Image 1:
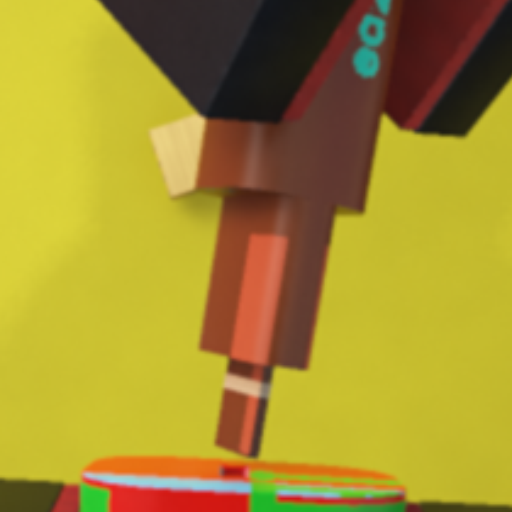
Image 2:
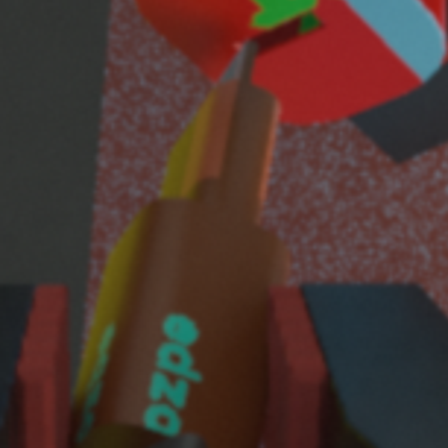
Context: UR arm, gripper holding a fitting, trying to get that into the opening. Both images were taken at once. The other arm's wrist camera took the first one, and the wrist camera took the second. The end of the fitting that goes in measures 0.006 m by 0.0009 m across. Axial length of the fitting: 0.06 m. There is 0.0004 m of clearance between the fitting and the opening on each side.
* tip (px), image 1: (235, 452)

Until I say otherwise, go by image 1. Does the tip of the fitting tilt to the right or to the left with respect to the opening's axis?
left
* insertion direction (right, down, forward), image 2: [0.11, -0.86, 0.50]
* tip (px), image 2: (236, 64)
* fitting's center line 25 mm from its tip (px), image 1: (289, 130)

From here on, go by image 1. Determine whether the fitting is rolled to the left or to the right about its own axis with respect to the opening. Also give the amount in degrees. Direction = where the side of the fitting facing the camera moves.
right, 28.0°

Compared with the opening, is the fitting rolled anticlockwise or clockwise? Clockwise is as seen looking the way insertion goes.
anticlockwise

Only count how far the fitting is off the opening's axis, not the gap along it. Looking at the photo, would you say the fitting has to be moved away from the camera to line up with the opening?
No
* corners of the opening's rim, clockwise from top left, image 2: (238, 45), (310, 12), (323, 25), (251, 58)
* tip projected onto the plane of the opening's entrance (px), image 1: (235, 464)
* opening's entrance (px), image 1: (234, 470)

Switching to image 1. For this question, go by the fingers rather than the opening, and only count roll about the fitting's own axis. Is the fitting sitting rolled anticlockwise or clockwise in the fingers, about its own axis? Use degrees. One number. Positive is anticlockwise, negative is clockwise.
-22.5
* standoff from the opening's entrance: 1 mm
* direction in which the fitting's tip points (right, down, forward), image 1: [-0.16, 0.98, 0.14]
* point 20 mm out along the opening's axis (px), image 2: (261, 254)

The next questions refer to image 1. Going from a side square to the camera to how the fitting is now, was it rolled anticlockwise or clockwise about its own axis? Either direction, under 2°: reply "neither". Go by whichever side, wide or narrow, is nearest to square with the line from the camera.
anticlockwise
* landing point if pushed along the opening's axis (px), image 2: (237, 54)
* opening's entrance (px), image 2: (280, 35)
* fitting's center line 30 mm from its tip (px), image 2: (172, 384)

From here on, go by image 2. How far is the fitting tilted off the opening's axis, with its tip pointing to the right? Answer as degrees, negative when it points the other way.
3.8

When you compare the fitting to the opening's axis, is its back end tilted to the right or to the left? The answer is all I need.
left
